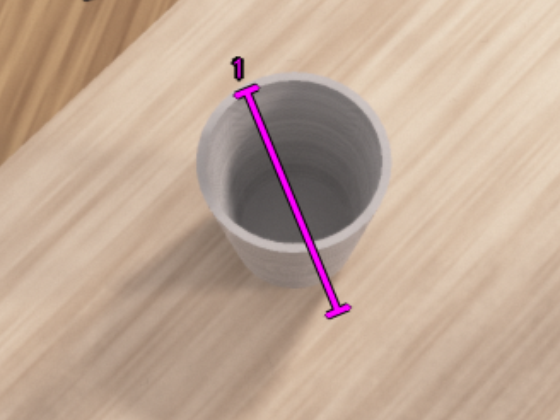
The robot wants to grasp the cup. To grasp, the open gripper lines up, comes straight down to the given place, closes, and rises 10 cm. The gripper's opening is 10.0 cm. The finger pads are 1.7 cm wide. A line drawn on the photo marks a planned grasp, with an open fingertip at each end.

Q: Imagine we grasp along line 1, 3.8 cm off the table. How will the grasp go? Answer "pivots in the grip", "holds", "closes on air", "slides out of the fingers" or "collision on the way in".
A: holds
